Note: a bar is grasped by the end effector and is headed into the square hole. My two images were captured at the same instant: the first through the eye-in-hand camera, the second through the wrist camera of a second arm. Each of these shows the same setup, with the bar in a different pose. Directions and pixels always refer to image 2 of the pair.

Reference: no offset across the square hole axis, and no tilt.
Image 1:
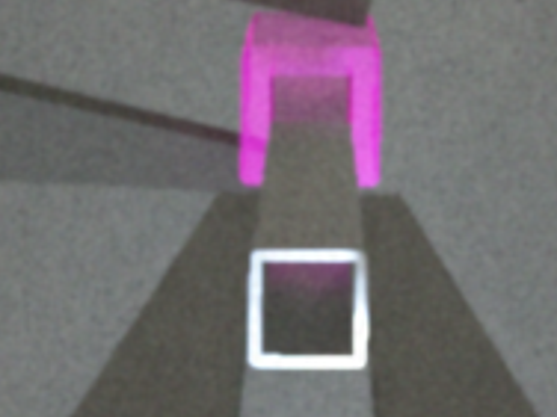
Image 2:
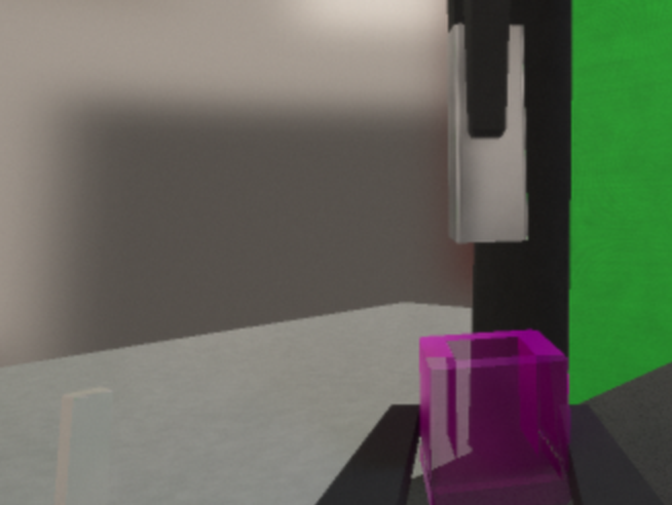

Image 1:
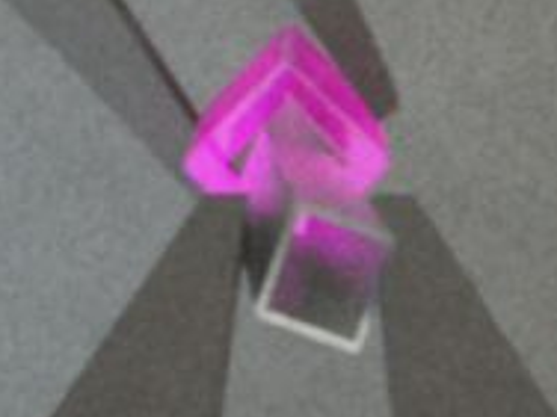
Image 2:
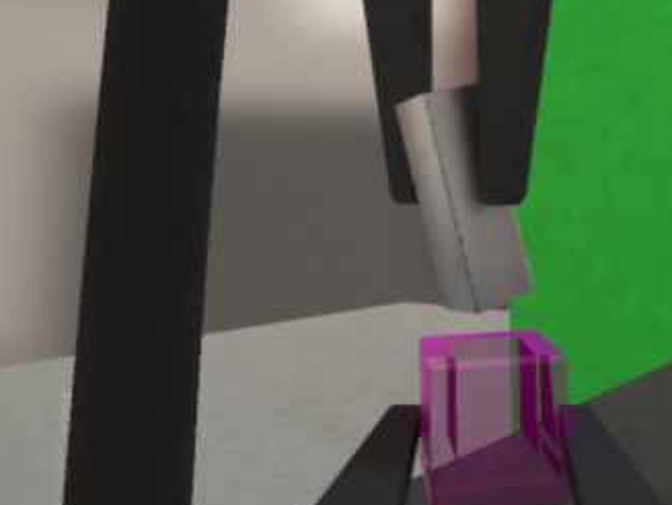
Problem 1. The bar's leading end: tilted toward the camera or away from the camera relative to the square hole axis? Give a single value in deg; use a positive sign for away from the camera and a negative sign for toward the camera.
2
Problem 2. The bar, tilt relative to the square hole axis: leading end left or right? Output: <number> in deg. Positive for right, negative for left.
13
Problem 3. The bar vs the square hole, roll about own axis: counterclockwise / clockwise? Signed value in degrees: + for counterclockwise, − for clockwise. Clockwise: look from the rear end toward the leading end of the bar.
22
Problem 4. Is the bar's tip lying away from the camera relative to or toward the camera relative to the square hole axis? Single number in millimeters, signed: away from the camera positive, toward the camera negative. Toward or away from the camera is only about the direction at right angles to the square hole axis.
-0.3
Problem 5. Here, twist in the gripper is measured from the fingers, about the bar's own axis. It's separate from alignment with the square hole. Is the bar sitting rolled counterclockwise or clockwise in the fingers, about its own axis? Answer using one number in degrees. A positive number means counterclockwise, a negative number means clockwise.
-21
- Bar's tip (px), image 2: (489, 299)
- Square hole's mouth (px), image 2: (489, 347)
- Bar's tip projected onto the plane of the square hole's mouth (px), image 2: (490, 348)

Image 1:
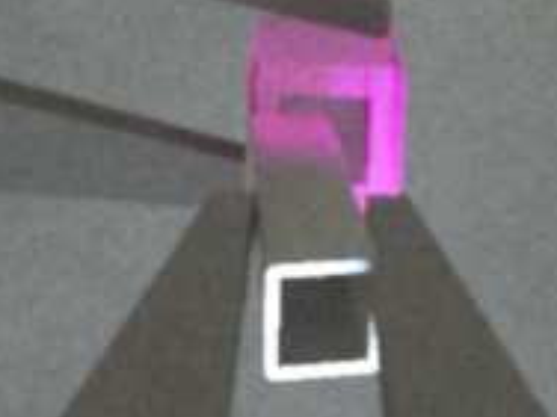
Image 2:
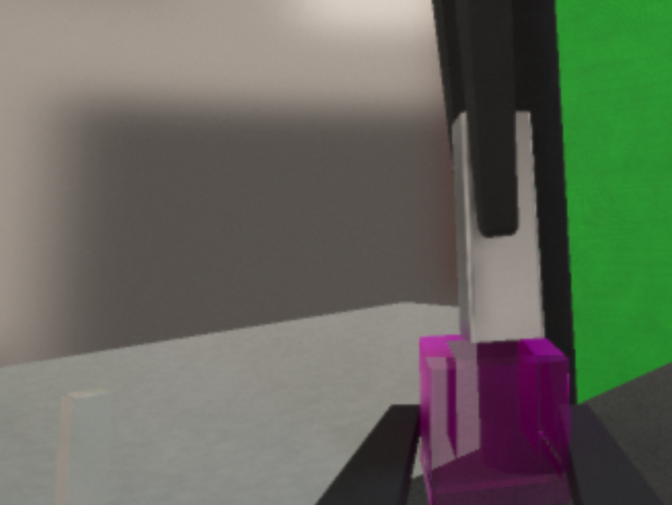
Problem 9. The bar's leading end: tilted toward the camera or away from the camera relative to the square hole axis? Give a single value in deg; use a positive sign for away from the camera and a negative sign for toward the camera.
-7
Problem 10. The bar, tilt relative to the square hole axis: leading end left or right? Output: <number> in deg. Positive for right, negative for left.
2
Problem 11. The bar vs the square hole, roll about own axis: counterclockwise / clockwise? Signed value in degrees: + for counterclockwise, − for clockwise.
1
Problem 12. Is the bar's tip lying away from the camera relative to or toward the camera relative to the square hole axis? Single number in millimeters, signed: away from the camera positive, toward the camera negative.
-6.1
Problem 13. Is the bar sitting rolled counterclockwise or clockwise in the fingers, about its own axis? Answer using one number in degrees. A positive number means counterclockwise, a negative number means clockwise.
0
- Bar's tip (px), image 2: (500, 336)
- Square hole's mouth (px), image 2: (489, 347)
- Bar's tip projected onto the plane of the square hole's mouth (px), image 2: (501, 355)

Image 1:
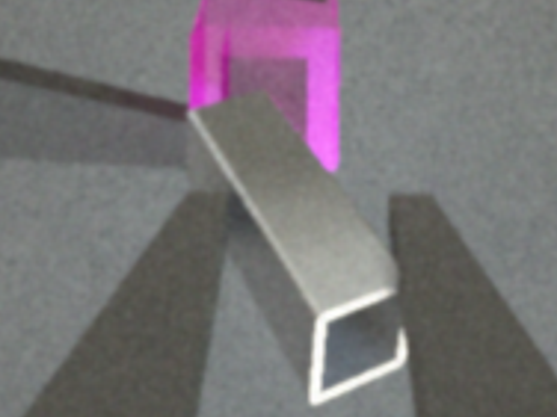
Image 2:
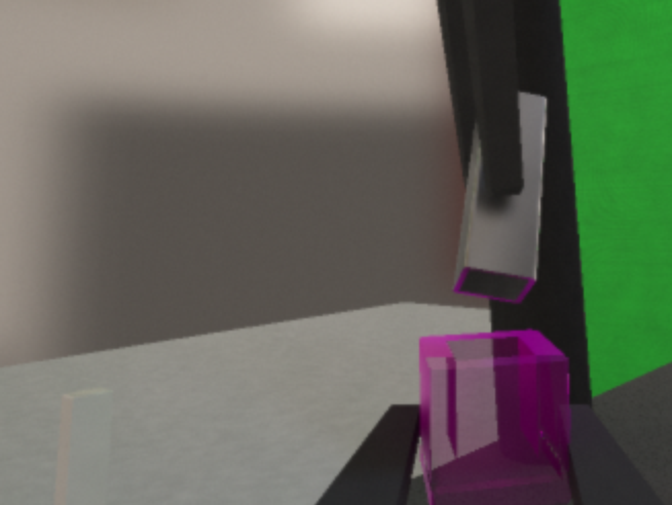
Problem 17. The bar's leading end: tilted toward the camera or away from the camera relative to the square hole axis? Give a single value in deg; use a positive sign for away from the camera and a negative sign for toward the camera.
-31
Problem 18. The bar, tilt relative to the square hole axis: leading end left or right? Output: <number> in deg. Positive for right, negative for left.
-6
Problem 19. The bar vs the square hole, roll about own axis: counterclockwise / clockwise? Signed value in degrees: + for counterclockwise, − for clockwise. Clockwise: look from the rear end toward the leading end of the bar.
0
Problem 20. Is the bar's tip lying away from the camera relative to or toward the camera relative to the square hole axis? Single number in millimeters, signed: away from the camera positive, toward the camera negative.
-5.4
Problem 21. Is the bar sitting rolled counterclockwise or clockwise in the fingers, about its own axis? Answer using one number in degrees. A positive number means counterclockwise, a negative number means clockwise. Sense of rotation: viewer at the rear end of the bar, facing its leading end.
-3
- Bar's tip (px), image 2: (493, 285)
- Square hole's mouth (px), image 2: (489, 347)
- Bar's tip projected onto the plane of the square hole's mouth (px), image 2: (494, 354)

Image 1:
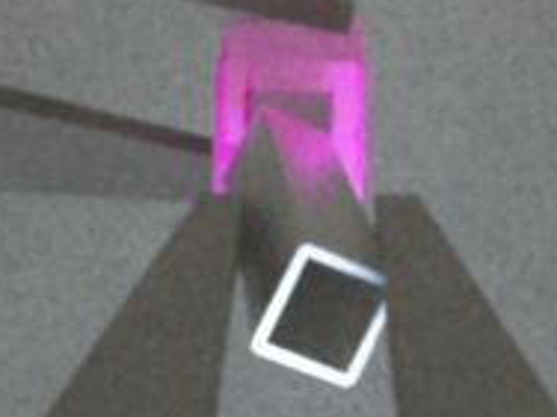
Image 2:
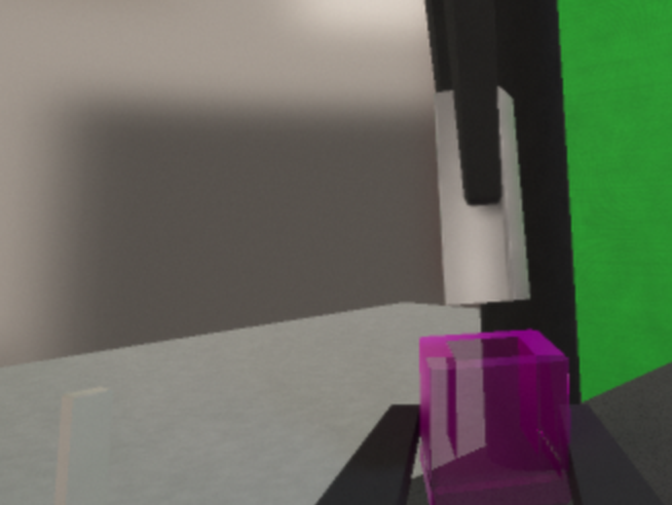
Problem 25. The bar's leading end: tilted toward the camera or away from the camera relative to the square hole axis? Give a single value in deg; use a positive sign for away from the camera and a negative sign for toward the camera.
-10
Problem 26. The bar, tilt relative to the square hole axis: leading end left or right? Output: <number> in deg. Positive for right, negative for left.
3
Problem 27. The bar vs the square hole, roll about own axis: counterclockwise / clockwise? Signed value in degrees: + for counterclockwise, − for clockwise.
-27
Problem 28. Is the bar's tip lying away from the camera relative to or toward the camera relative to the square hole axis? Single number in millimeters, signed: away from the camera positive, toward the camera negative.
-1.7
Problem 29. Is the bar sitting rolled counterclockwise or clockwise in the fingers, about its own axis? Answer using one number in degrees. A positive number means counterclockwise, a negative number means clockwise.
-27
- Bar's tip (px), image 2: (488, 301)
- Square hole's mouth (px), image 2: (489, 347)
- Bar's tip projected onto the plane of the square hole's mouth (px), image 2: (489, 349)

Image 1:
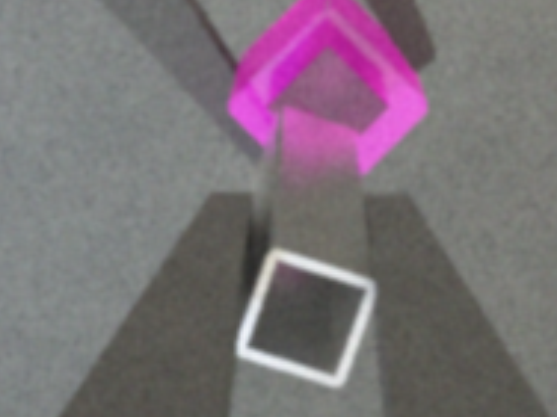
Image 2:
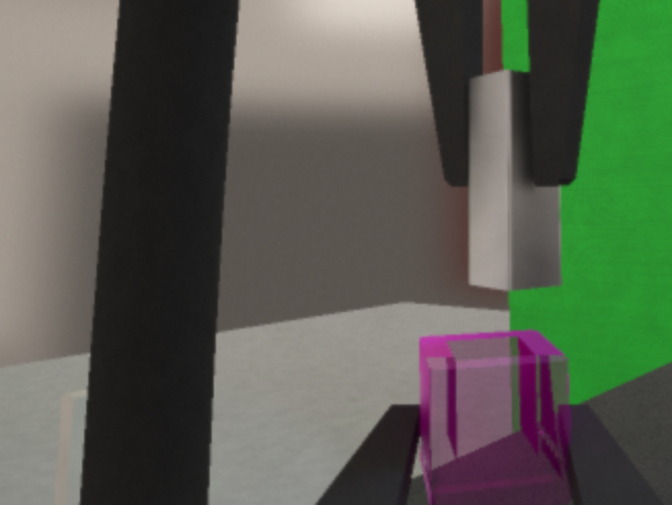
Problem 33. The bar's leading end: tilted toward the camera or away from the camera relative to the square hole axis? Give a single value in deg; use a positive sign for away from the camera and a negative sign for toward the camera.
-2
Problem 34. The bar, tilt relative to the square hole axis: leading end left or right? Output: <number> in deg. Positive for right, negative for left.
-1
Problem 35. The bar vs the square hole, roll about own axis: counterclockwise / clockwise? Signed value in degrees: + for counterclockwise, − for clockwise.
26
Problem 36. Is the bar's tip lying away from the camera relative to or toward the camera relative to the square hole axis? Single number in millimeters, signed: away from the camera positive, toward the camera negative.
1.1
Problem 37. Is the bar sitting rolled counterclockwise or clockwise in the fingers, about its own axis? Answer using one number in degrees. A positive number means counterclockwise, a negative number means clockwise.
-19
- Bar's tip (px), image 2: (514, 284)
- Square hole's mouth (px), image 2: (489, 347)
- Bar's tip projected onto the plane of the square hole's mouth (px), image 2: (516, 345)
